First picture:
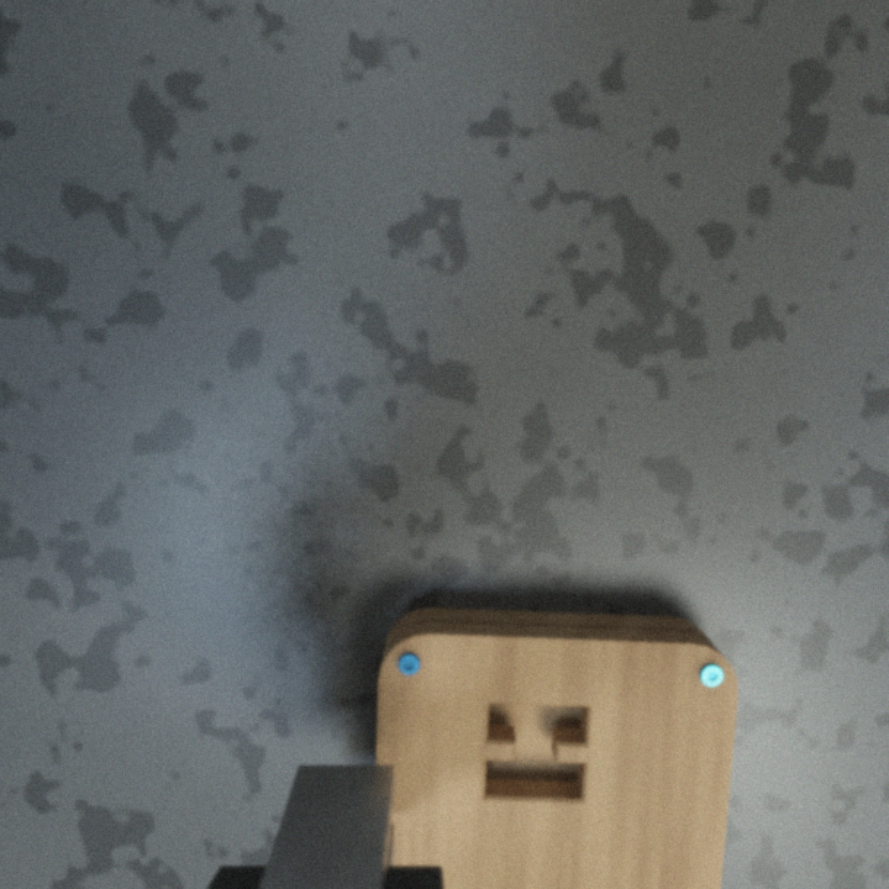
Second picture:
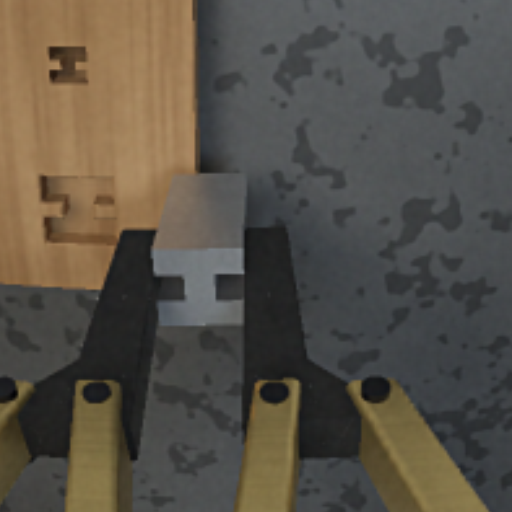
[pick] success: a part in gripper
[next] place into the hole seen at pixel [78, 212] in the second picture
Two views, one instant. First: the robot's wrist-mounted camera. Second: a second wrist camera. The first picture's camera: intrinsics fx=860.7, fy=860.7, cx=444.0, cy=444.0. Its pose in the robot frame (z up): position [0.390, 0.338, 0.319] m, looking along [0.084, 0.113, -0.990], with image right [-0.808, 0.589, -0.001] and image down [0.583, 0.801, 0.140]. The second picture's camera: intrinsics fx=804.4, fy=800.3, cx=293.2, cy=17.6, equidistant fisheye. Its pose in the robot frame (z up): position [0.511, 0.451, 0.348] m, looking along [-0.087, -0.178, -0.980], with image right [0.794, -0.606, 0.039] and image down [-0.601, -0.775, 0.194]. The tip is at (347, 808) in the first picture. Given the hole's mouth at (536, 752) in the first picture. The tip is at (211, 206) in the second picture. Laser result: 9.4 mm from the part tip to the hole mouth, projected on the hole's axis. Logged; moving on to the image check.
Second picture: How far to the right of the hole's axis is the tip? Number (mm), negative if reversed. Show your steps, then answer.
Tip at (211, 206), hole at (78, 212)
Gap along the axis ≈ 9.4 mm
Pushed straight in, it lands at (213, 190)
Its miss has a component of 122.6 px right
Scale that way ≈ 4.1 px/mm
Offset = 122.6 / 4.1 = 29.9 mm
Final answer: +29.9

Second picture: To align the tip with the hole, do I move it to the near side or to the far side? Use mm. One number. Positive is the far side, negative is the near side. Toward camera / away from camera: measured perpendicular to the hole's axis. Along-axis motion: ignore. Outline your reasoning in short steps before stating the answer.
The second picture: tip at (211, 206), hole at (78, 212)
The first picture: tip at (347, 808), hole at (536, 752)
Let g be the gap along the axis, d the offset away from the second picture's camera, and s the offset to the right in the second picture
s ≈ 29.9 mm
In the second picture it looks -14.8 mm out along the axis: 0.47 g + 0.87 d - 0.14 s = -14.8
In the first picture it looks 2.9 mm out along the axis: 0.47 g - 0.74 d - 0.48 s = 2.9
Solving: g = 9.5 mm, d = -17.3 mm
Final answer: +17.3

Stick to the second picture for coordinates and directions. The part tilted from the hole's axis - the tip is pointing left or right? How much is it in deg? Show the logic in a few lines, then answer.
Tip at (211, 206)
30 mm back along its center line: (202, 267)
If it were straight, that would be at (203, 269)
The difference has a component of 1.1 px left
At about 5.09 px/mm, that's 1.1 / 5.09 = 0.2 mm
Its tail end leans asin(0.2 / 30) = 0° that way
Final answer: 0°

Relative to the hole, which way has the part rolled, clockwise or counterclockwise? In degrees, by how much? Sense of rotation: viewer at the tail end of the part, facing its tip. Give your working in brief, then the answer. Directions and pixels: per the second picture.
Across its tip, its midline runs from (175, 207) to (247, 206)
Matched to the hole, that would run from (175, 206) to (247, 207)
So it's rolled about 2° counterclockwise
Final answer: Counterclockwise, 2°

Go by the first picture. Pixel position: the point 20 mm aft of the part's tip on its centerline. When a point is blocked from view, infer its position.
(332, 883)

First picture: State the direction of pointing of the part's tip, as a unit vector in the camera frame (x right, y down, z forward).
[0.00, -0.16, 0.99]

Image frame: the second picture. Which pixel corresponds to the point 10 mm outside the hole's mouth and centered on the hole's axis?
(69, 229)

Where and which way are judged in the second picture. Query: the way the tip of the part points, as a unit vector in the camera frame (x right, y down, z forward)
[-0.04, -0.18, 0.98]

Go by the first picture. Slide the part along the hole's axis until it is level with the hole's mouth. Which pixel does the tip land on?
(352, 780)
